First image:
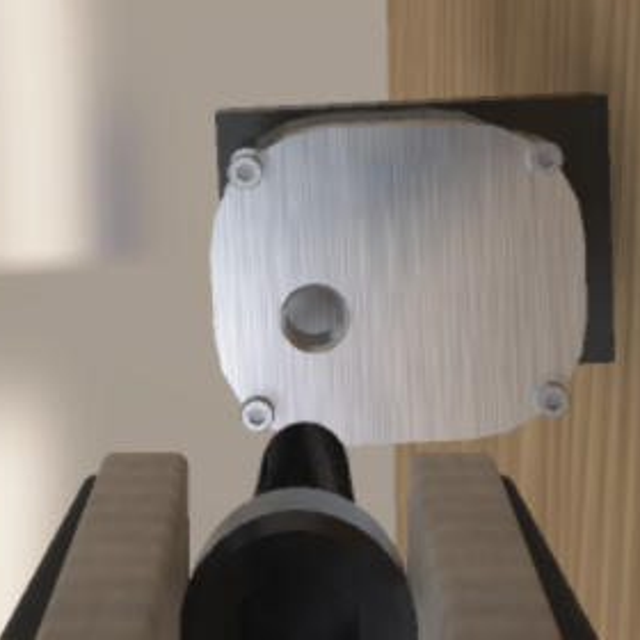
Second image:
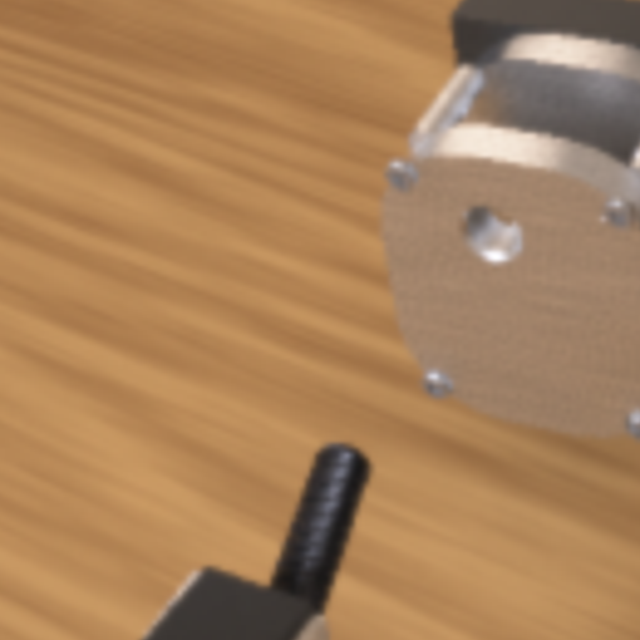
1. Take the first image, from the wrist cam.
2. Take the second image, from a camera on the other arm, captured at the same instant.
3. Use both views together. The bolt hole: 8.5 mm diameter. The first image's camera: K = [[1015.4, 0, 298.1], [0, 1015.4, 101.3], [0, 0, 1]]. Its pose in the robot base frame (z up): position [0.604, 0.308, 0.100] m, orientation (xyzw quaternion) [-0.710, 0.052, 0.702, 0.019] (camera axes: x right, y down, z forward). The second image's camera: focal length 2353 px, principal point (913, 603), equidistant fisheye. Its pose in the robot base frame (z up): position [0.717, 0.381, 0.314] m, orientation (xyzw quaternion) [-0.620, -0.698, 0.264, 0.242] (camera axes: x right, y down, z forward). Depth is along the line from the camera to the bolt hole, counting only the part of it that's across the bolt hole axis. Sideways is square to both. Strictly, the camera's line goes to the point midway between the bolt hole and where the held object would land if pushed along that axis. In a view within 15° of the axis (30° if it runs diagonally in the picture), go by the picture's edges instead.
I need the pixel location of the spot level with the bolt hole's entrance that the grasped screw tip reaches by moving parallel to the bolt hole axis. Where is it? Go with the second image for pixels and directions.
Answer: (497, 222)

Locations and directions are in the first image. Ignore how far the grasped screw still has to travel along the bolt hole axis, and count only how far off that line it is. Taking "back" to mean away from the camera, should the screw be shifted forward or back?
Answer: back

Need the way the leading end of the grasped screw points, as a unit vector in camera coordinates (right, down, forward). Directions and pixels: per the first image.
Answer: [0.02, 0.13, 0.99]

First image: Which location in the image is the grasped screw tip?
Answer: (305, 464)

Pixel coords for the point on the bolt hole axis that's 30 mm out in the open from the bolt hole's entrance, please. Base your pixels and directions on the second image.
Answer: (406, 365)

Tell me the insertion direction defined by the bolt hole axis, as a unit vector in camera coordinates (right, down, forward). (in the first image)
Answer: [-0.02, -0.06, 1.00]

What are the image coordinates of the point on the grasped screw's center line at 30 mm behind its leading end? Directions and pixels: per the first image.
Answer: (300, 572)

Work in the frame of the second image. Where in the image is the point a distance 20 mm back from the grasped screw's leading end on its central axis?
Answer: (305, 571)

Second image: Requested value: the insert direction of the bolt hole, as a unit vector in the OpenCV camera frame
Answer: [0.27, -0.71, 0.65]

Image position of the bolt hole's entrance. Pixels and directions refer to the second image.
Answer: (490, 234)

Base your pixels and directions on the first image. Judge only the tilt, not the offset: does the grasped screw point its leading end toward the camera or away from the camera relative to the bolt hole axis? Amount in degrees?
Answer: Away, 11°

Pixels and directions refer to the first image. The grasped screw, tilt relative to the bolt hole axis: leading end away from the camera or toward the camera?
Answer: Away

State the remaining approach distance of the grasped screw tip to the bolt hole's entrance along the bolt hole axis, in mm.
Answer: 52 mm

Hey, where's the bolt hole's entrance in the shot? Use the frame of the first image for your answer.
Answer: (315, 318)

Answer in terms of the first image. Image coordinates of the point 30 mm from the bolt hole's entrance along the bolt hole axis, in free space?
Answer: (323, 392)

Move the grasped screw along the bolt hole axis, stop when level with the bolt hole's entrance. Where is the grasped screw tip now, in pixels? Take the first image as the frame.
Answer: (297, 310)

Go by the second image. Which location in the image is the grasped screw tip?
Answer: (343, 463)
